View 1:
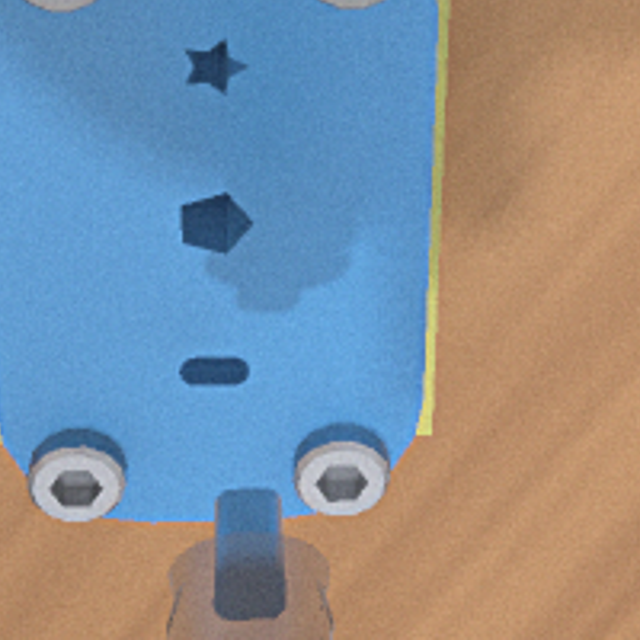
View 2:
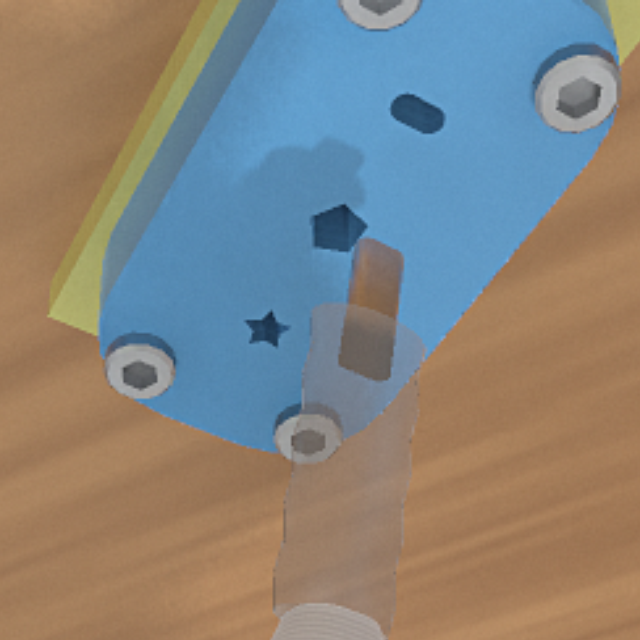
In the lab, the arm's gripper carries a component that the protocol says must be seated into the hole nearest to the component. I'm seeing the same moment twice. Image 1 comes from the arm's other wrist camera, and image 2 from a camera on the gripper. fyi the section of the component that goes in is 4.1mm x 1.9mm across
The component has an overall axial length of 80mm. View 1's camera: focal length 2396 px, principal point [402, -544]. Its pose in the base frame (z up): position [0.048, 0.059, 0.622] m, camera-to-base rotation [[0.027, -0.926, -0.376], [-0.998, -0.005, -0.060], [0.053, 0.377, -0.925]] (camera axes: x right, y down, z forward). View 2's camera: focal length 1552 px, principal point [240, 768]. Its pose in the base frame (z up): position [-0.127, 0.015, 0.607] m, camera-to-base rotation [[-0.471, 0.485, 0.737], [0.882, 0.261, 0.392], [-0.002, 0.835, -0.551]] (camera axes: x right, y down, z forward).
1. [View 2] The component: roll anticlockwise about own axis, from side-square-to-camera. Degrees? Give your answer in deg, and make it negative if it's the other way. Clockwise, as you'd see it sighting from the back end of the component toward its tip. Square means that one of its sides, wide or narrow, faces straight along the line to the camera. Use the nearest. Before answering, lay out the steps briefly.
Across its tip, its midline runs from [356, 240] to [402, 262]
Square to the camera, that would run from [352, 248] to [406, 254]
So it's rolled about 27° clockwise
Final answer: -27

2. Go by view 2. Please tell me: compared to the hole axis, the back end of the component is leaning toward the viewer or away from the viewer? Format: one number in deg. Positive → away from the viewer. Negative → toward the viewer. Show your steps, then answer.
Tip at [379, 251]
20 mm back along its center line: [349, 484]
If it were straight, that would be at [393, 445]
The difference has a component of 40.9 px away from the viewer
At about 10.4 px/mm, that's 40.9 / 10.4 = 3.9 mm
Its back end leans asin(3.9 / 20) = 11° that way, so its tip points toward the viewer
Final answer: 11

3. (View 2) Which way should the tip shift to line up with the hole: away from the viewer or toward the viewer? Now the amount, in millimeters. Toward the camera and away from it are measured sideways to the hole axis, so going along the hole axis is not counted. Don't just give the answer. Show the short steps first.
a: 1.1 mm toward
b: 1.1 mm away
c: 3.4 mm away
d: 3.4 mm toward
View 2: tip at [379, 251], hole at [417, 114]
View 1: tip at [248, 502], hole at [214, 371]
Let g be the gap along the axis, d the offset away from view 2's camera, and s the offset to the right in view 2
s ≈ -3.8 mm
In view 2 it looks 8.9 mm out along the axis: 0.56 g + 0.83 d + 0.02 s = 8.9
In view 1 it looks 7.4 mm out along the axis: 0.68 g - 0.57 d + 0.46 s = 7.4
Solving: g = 14.4 mm, d = 1.1 mm
Final answer: a

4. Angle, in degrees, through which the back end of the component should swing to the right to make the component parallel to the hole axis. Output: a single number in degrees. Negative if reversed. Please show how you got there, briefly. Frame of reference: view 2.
Tip at [379, 251]
20 mm back along its center line: [349, 484]
If it were straight, that would be at [393, 445]
The difference has a component of 49.7 px to the left
At about 14.71 px/mm, that's 49.7 / 14.71 = 3.4 mm
Its back end leans asin(3.4 / 20) = 10° that way, so its tip points to the right
Final answer: 10

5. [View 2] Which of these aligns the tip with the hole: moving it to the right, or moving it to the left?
Right

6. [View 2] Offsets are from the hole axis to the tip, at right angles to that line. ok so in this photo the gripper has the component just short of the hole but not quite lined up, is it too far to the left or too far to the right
too far to the left
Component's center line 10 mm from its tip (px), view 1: [250, 601]
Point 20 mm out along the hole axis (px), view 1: [208, 620]
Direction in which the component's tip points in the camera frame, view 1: [-0.07, -0.12, 0.99]
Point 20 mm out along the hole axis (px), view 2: [434, 283]
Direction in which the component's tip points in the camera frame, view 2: [0.14, -0.93, 0.35]
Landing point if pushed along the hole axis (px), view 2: [371, 133]
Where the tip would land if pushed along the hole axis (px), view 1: [249, 333]
